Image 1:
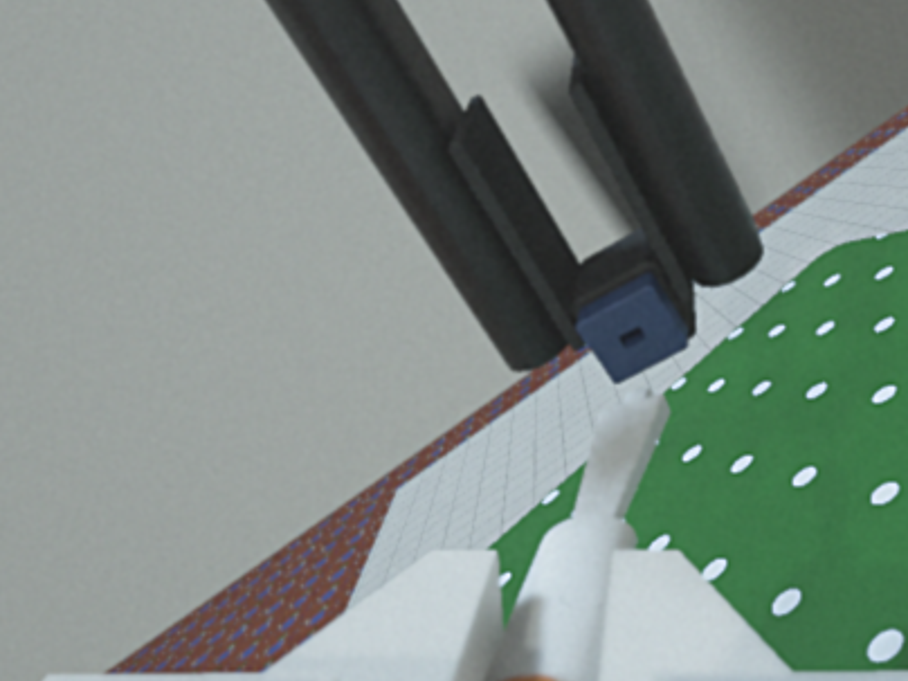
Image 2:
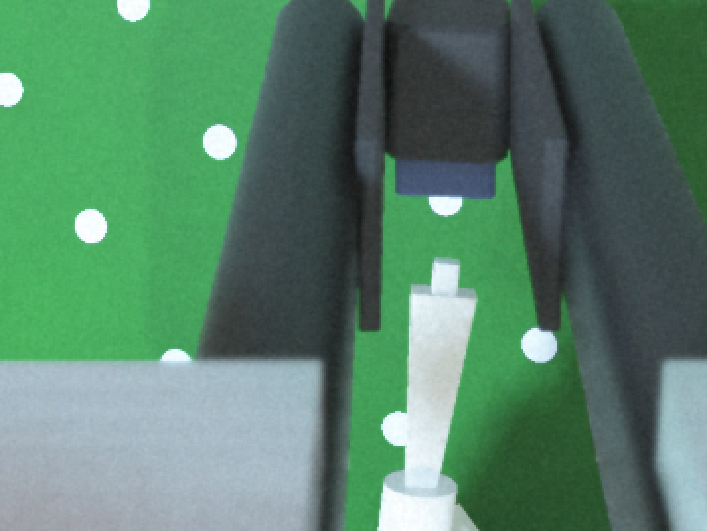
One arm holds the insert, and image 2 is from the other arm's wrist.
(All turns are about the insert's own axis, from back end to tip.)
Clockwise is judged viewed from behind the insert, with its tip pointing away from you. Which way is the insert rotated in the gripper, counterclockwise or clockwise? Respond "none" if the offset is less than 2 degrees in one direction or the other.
counterclockwise
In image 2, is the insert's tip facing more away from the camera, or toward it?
toward
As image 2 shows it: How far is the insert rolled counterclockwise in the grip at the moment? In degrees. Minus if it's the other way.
-20
